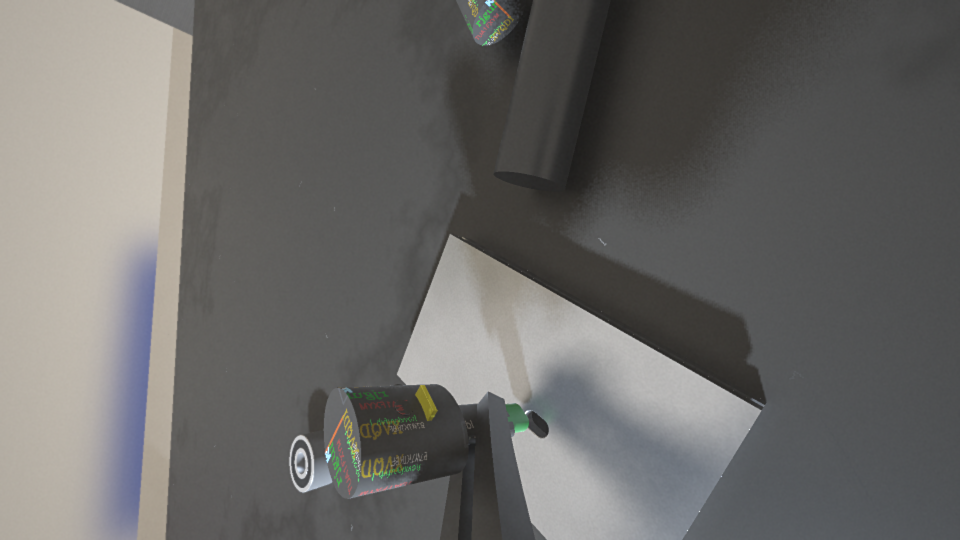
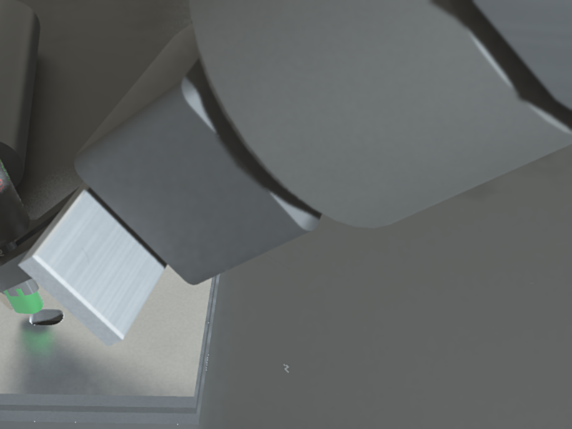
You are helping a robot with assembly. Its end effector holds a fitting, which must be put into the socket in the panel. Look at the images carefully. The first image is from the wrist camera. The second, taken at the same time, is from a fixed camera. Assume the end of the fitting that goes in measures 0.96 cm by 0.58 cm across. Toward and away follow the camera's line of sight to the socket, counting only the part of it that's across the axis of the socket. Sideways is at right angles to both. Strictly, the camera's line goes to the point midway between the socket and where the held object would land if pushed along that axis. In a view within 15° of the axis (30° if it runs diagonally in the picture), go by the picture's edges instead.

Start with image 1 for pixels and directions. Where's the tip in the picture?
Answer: [519, 416]
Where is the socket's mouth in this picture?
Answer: [535, 424]
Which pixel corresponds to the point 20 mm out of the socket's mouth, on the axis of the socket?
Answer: [498, 438]
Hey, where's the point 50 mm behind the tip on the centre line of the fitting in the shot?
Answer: [379, 434]
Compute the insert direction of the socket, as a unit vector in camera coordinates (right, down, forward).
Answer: [0.66, 0.10, 0.75]
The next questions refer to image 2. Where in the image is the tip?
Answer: [29, 306]
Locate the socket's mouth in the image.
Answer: [46, 317]
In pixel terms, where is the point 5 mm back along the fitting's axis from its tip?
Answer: [22, 294]
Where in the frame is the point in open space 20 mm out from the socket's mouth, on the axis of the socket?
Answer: [31, 267]
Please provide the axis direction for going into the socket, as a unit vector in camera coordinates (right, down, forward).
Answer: [0.03, 0.76, 0.65]
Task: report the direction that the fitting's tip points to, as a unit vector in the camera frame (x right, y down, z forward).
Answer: [0.19, 0.75, 0.63]
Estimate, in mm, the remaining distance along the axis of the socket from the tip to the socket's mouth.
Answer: 4 mm
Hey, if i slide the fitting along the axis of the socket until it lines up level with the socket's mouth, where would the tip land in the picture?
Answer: [32, 316]
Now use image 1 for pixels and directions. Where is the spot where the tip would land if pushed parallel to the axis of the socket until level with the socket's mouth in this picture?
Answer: [526, 414]
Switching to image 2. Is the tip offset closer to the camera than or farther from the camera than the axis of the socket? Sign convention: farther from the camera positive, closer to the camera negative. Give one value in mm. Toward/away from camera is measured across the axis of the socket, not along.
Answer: 2
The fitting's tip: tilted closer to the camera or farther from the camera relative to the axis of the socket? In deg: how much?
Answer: closer, 3.9°
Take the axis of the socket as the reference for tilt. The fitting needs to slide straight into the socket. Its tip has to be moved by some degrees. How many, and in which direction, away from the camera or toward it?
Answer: 3.9 degrees, away from the camera.
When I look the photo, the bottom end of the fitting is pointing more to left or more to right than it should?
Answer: right
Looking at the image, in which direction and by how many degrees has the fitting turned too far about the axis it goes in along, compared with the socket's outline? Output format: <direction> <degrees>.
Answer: clockwise 10.7
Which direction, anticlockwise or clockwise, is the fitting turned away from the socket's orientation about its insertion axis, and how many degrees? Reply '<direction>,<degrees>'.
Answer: clockwise,10.7
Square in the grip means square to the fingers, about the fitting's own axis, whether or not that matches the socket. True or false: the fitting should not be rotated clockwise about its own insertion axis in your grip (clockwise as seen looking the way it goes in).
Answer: False
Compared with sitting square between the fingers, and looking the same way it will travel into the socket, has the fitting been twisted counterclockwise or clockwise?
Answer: counterclockwise
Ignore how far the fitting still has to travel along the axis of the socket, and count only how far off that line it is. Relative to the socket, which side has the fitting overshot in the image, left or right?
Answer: Left
